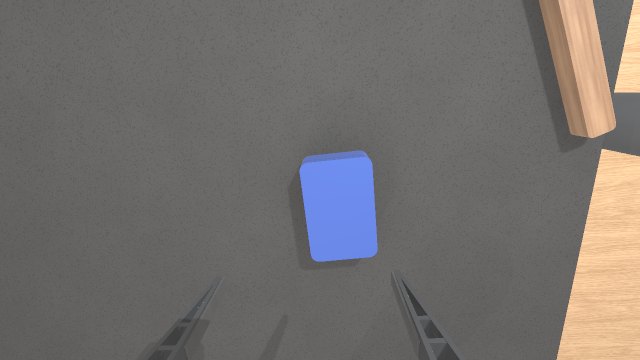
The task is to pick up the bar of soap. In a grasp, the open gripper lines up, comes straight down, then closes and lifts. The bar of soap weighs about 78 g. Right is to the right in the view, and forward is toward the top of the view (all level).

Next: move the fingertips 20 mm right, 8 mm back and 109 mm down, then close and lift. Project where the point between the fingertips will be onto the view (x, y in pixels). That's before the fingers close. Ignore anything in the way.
(341, 201)

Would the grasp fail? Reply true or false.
false
